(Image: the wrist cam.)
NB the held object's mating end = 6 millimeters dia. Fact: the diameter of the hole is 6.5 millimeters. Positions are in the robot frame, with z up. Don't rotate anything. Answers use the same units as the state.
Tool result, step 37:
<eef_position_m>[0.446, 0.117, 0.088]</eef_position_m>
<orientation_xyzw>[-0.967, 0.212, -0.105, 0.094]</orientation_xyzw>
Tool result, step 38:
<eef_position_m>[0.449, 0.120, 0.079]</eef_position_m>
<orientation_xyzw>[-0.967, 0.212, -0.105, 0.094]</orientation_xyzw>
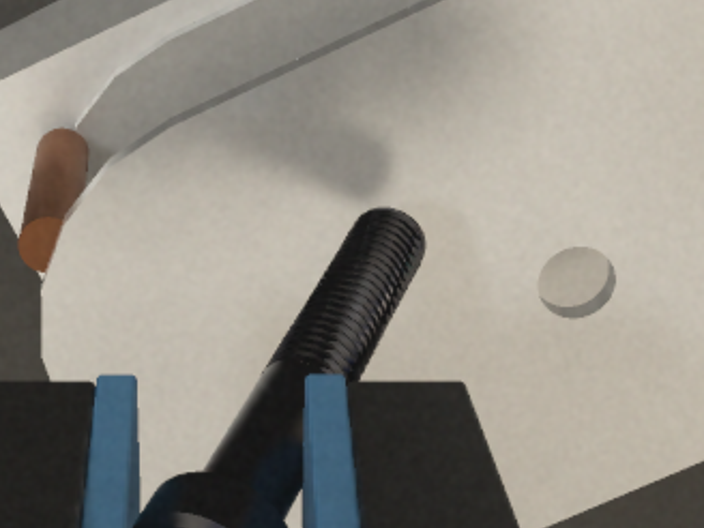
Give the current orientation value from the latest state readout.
[-0.967, 0.212, -0.105, 0.094]
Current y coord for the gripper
0.120 m
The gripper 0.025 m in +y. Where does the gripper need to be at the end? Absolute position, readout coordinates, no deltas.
[0.449, 0.145, 0.079]
